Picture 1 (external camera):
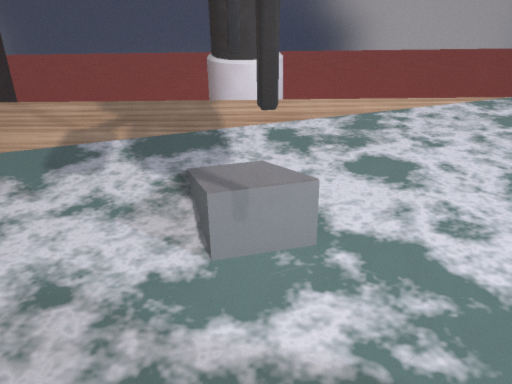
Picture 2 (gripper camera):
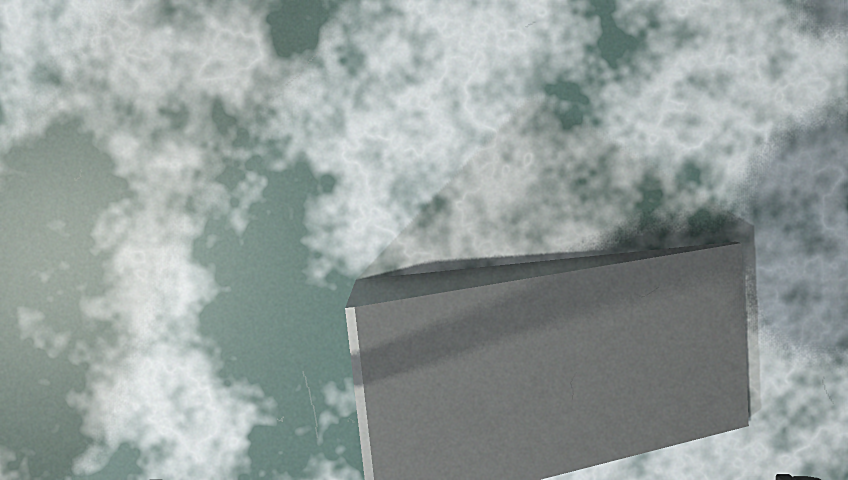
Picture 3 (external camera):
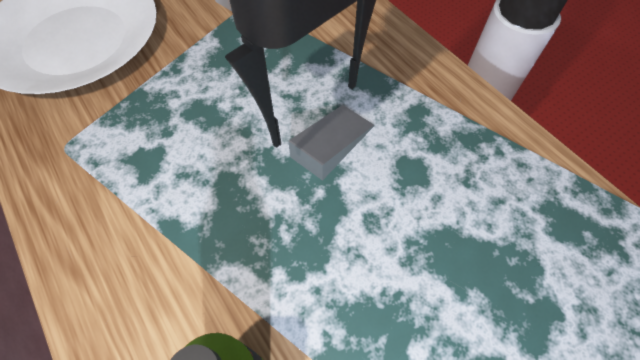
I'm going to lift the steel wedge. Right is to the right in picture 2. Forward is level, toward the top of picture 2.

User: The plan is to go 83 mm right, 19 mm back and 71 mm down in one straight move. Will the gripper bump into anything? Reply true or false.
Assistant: true
